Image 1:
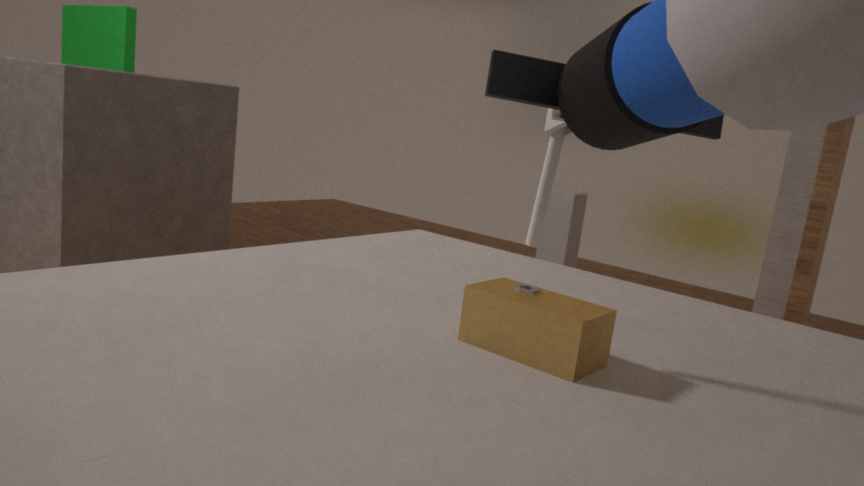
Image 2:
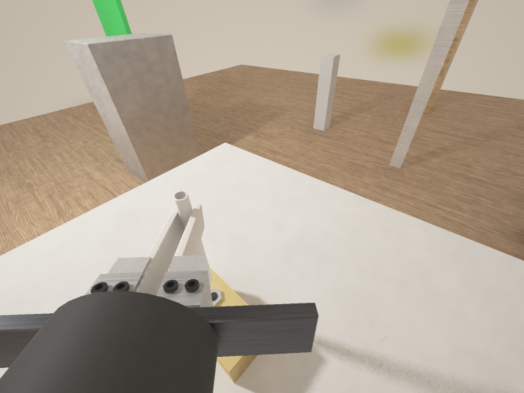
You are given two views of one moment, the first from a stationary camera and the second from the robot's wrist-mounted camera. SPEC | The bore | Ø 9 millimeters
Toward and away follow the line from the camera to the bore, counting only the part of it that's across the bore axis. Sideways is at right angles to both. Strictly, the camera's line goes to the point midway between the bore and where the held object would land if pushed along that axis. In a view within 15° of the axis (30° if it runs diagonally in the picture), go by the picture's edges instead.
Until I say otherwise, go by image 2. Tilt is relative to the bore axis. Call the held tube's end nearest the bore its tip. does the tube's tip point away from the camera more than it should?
yes
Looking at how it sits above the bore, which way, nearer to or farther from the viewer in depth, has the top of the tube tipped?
Toward the viewer
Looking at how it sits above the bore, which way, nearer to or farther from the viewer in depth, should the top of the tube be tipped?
Away from the viewer
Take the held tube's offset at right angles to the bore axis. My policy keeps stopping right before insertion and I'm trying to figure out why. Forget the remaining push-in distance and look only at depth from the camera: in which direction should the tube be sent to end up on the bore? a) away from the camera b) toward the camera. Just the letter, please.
b
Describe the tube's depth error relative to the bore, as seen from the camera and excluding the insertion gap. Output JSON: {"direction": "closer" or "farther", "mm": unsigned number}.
{"direction": "farther", "mm": 2}
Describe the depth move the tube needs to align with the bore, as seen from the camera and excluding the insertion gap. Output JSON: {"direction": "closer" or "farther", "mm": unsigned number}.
{"direction": "closer", "mm": 2}
